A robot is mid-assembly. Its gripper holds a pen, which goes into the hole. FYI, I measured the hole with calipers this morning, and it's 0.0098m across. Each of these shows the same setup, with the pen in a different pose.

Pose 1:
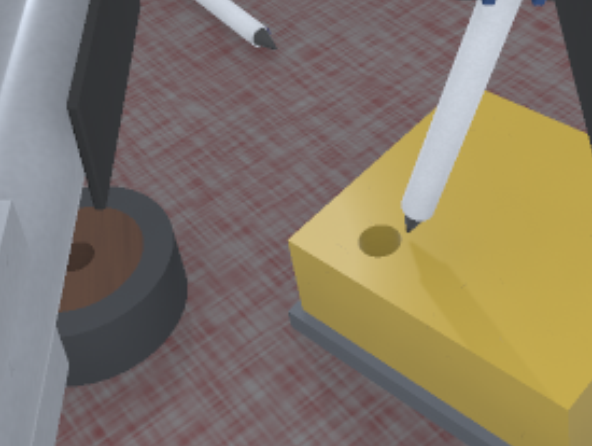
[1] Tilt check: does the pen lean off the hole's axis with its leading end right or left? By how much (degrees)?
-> Left, 17°

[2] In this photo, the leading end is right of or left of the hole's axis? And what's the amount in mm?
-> Right, 6.5 mm

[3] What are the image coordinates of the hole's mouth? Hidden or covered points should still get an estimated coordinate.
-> (379, 240)

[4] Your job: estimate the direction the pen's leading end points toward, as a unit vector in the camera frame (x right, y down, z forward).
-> [-0.17, 0.72, 0.68]

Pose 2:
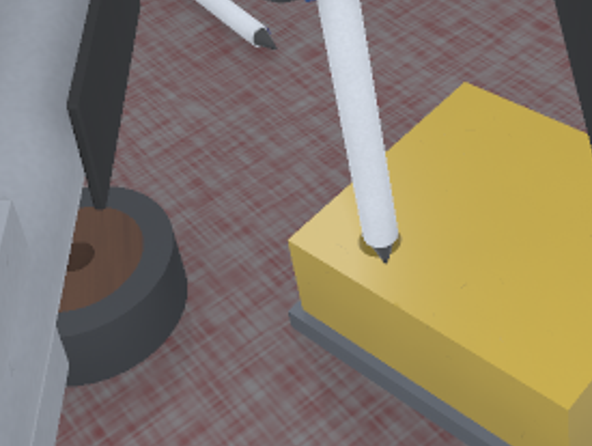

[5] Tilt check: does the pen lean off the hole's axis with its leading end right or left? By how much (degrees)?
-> Right, 1°

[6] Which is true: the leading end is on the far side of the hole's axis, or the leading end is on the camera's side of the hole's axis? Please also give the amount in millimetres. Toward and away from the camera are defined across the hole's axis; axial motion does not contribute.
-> Camera's side, 12.5 mm

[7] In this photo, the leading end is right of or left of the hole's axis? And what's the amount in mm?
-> Right, 0.6 mm

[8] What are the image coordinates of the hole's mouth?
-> (379, 240)

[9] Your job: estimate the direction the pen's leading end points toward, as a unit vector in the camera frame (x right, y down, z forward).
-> [0.16, 0.78, 0.60]

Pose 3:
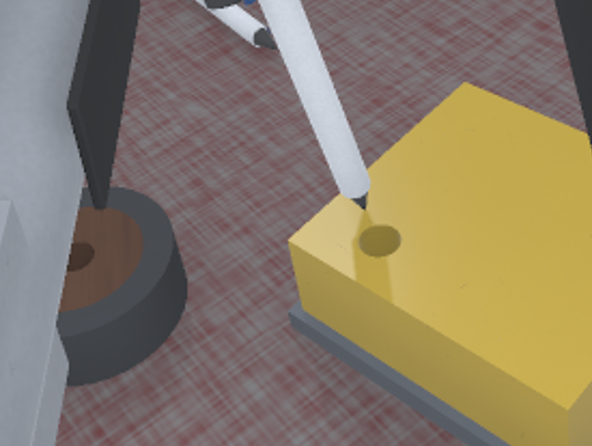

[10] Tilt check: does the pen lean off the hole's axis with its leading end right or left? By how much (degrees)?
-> Right, 8°

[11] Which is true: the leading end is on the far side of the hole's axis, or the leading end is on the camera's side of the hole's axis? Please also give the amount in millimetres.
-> Far side, 10.4 mm

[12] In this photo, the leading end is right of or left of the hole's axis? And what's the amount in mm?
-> Left, 2.3 mm

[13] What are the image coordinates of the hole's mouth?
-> (379, 240)

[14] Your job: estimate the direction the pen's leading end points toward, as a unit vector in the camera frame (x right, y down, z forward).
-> [0.27, 0.69, 0.67]

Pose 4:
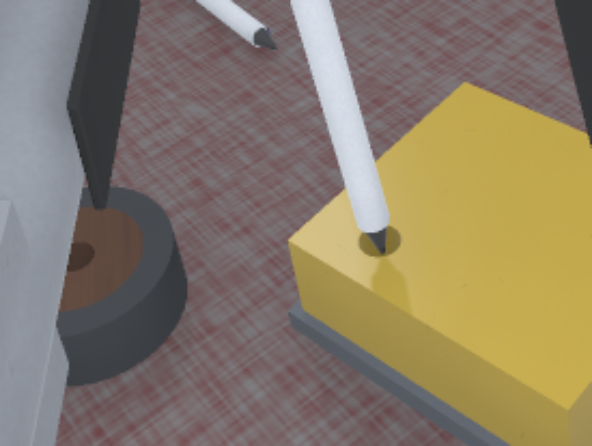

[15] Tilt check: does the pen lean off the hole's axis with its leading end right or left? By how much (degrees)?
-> Right, 6°

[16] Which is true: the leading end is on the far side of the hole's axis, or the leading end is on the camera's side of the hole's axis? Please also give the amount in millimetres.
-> Camera's side, 4.1 mm

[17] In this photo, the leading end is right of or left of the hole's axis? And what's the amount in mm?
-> Right, 0.3 mm

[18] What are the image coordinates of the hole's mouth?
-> (379, 240)

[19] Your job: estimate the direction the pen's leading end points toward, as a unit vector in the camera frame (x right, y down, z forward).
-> [0.25, 0.85, 0.46]

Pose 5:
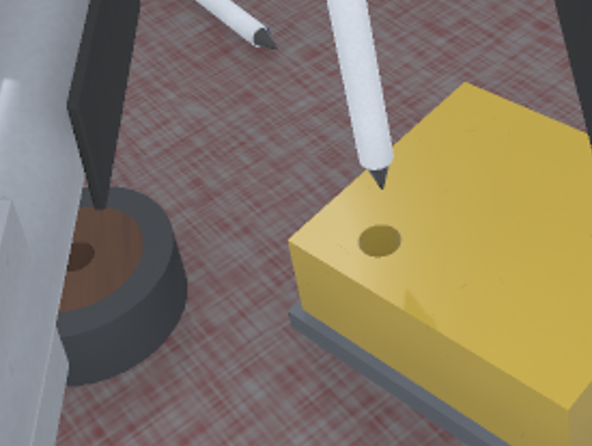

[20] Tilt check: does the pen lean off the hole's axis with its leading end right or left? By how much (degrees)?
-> Right, 2°

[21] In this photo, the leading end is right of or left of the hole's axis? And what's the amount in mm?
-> Right, 2.3 mm

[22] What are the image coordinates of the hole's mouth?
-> (379, 240)

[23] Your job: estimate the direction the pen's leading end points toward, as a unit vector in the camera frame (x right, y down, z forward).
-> [0.17, 0.79, 0.58]

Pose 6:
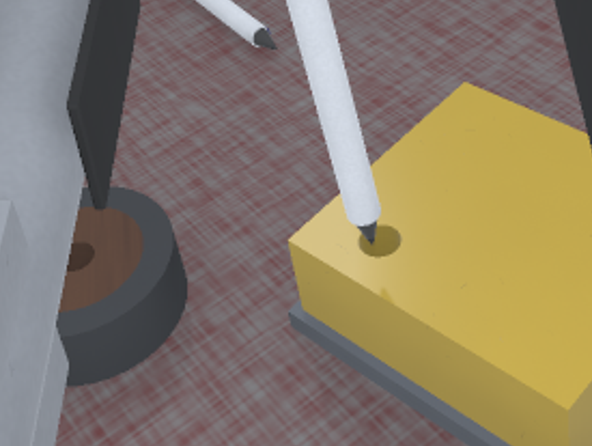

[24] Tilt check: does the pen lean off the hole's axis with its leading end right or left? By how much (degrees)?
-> Right, 4°

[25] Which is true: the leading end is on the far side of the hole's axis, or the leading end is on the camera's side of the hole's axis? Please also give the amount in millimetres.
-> Camera's side, 7.1 mm

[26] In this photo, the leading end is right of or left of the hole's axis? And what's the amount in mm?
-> Left, 1.7 mm

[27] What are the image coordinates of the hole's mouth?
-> (379, 240)

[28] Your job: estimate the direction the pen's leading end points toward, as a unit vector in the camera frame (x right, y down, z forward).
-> [0.21, 0.80, 0.56]

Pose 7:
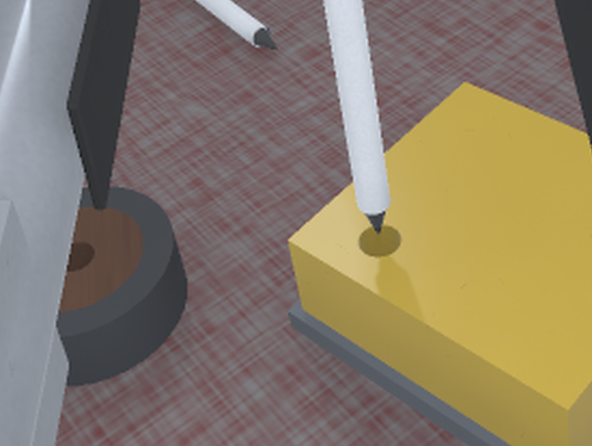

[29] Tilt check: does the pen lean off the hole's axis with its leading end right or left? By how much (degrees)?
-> 0°

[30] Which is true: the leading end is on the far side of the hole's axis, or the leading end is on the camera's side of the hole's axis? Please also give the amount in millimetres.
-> 0.0 mm

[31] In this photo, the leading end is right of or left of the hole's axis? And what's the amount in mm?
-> 0.0 mm

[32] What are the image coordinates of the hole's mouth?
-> (379, 240)

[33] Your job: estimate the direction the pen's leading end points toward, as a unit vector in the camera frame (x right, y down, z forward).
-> [0.14, 0.82, 0.56]

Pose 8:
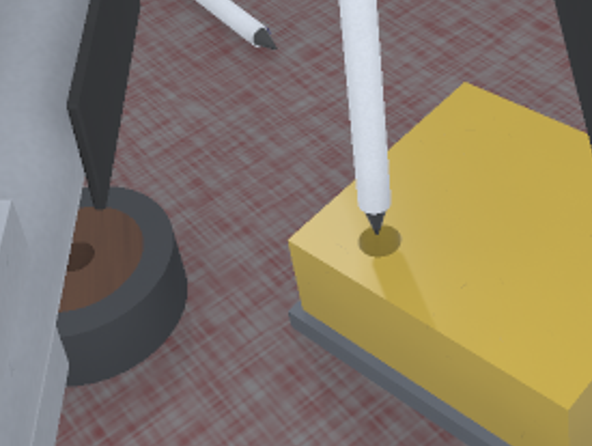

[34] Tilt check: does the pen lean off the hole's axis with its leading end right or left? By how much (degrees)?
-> Left, 3°

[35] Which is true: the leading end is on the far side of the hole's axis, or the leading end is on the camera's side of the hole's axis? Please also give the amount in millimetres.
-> Far side, 2.0 mm

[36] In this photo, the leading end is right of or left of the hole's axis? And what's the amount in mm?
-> Left, 0.3 mm

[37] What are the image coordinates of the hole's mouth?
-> (379, 240)

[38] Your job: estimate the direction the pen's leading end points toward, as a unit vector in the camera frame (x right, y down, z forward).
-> [0.09, 0.85, 0.52]
